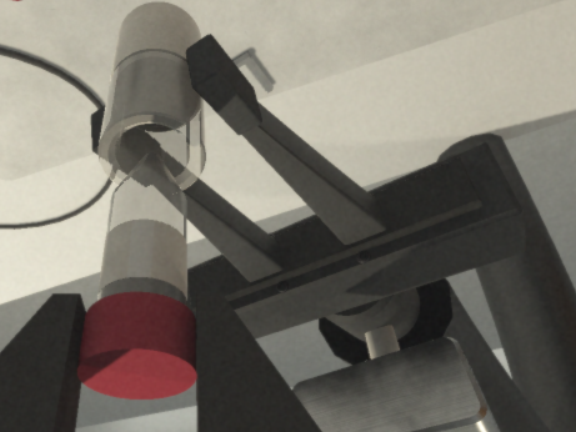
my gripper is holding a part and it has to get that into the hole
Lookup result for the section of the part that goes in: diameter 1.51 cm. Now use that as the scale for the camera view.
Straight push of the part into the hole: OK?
Yes. It's lined up and straight, so guide it straight in.
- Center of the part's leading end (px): (152, 159)
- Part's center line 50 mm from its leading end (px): (137, 374)
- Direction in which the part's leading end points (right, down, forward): [0.00, -0.79, 0.61]
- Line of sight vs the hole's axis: 40°
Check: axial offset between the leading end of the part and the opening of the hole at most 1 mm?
Yes
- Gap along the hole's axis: 0 mm
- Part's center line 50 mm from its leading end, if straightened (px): (137, 374)
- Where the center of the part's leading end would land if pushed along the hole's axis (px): (152, 158)
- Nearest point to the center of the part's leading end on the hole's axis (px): (152, 159)
